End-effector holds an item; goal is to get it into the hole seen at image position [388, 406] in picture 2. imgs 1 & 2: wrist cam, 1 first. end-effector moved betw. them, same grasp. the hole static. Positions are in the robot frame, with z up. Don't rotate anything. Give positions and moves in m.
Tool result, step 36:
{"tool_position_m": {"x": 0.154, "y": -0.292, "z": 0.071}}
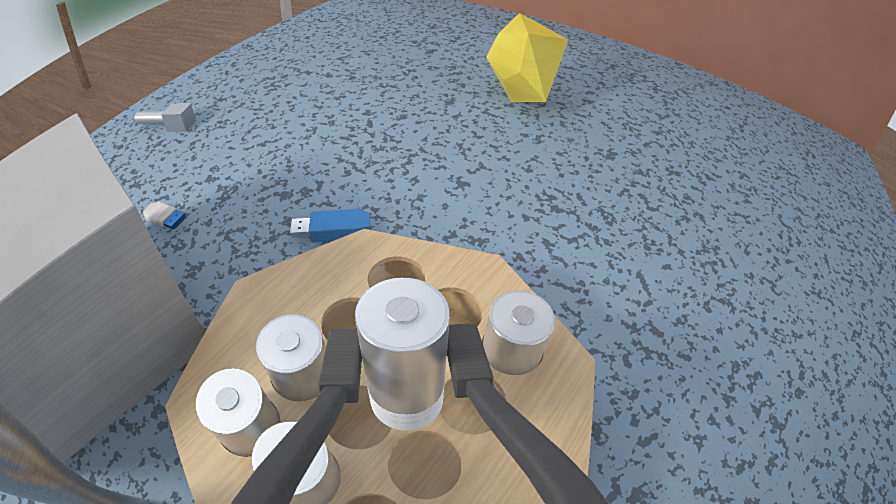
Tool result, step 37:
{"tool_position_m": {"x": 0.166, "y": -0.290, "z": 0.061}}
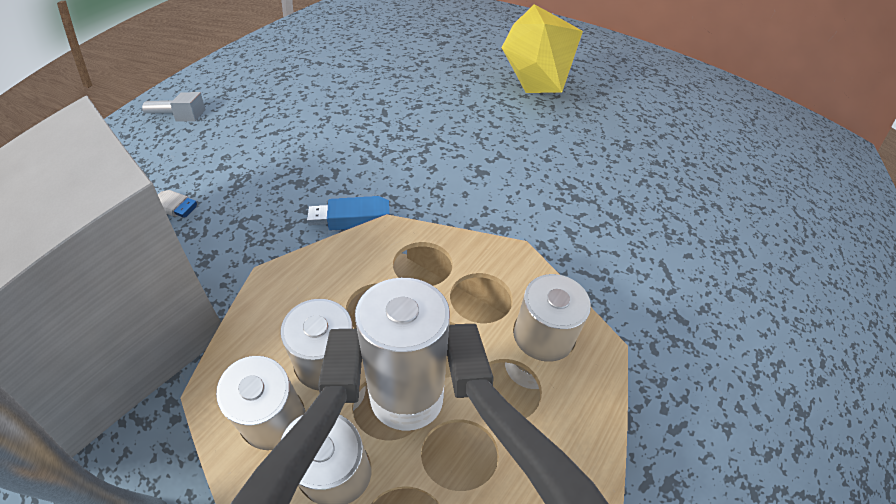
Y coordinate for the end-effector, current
-0.290
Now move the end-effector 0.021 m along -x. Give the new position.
{"x": 0.145, "y": -0.290, "z": 0.061}
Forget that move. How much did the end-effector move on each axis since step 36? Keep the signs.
{"x": 0.012, "y": 0.002, "z": -0.010}
